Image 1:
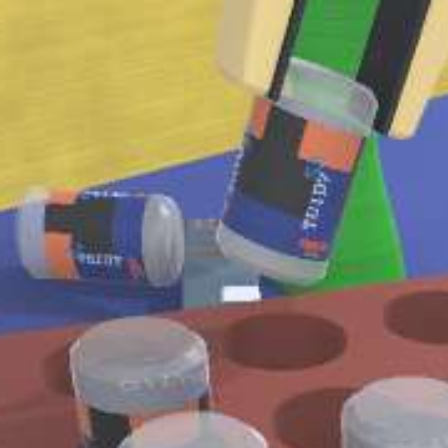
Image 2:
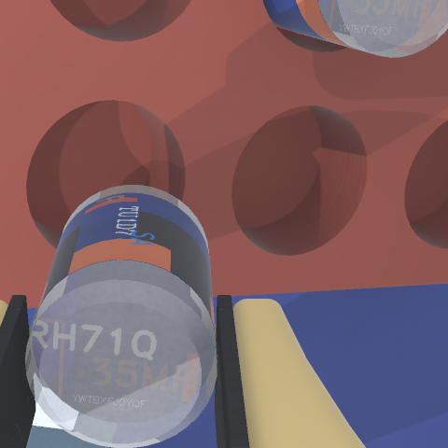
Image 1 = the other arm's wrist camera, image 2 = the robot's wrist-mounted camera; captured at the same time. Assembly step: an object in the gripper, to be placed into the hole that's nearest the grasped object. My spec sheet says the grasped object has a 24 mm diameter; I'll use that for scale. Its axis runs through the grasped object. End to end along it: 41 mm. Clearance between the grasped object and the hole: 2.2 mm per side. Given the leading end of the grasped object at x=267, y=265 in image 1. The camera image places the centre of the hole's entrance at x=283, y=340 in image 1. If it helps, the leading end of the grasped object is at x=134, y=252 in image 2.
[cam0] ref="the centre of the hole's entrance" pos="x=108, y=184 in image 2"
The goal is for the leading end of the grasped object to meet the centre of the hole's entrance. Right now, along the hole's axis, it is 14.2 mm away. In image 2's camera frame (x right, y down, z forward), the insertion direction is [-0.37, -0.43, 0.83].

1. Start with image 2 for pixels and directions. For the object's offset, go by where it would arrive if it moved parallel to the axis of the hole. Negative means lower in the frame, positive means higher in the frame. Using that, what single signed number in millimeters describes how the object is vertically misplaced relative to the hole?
-7 mm
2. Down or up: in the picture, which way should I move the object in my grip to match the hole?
up
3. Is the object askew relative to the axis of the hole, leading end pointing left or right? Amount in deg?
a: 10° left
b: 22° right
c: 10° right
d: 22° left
b
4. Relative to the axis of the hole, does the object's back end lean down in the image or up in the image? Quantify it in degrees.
1° down
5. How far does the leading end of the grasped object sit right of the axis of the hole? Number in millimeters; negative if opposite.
0
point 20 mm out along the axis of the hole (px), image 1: x=278, y=252
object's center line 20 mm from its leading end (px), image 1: x=295, y=174
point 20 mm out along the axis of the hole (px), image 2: x=148, y=220
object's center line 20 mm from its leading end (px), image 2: x=128, y=304
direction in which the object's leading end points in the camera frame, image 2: [0.00, -0.47, 0.88]
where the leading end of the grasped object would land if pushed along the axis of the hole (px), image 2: x=107, y=225
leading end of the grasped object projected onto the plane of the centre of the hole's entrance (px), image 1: x=271, y=326
